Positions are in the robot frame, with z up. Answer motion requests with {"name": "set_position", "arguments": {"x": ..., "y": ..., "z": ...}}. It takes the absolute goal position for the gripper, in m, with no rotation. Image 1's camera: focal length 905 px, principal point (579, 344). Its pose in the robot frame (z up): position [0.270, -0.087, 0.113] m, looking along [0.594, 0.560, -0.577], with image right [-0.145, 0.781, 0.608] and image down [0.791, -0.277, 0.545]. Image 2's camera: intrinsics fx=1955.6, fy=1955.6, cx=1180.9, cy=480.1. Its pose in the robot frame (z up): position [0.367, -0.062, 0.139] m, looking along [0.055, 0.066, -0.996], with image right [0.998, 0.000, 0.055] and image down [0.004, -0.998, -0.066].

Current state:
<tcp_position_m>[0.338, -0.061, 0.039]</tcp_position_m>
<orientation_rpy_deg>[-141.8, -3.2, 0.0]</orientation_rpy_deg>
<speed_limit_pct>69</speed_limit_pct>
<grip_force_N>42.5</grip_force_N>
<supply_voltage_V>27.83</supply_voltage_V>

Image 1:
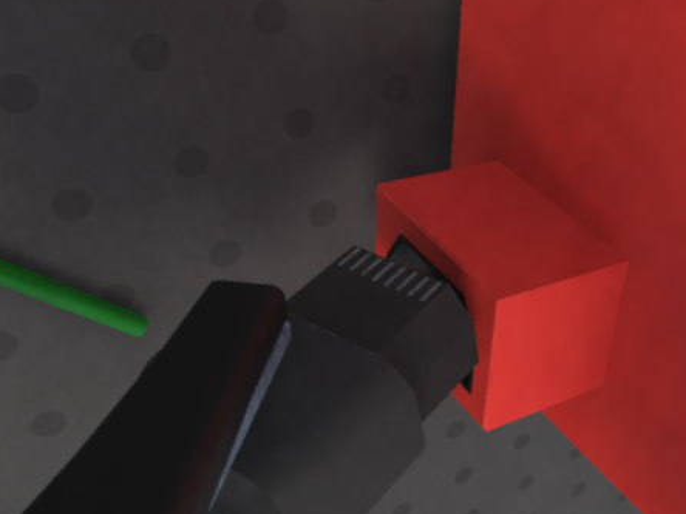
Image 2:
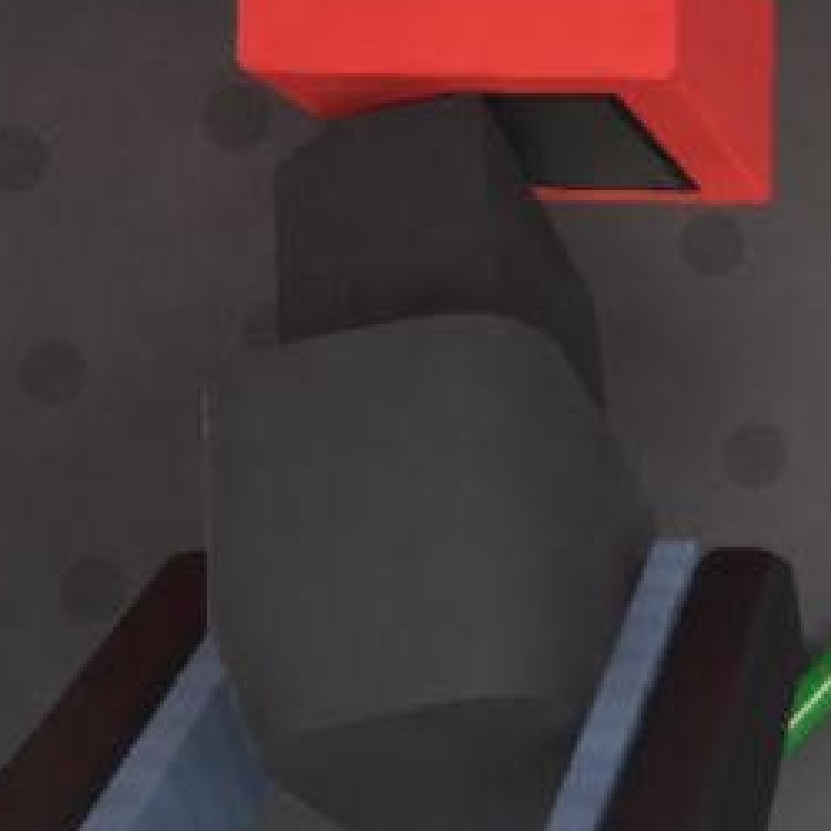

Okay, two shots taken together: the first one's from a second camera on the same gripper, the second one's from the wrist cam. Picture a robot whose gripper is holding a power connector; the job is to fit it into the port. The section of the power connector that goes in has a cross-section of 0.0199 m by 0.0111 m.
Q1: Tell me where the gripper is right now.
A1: [0.338, -0.061, 0.039]

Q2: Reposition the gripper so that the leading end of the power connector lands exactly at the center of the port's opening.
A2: {"name": "set_position", "arguments": {"x": 0.343, "y": -0.056, "z": 0.036}}
